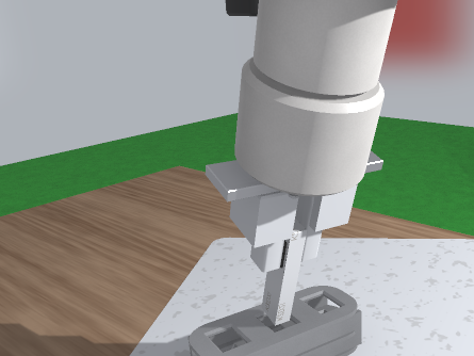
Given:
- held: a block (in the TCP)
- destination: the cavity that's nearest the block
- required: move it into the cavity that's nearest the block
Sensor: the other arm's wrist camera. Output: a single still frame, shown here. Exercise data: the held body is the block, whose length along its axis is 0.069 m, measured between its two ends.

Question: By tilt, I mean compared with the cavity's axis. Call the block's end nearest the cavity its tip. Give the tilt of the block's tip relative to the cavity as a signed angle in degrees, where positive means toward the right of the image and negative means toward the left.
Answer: -10°

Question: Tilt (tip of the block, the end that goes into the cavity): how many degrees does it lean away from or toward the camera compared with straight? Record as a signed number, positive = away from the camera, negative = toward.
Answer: 16°
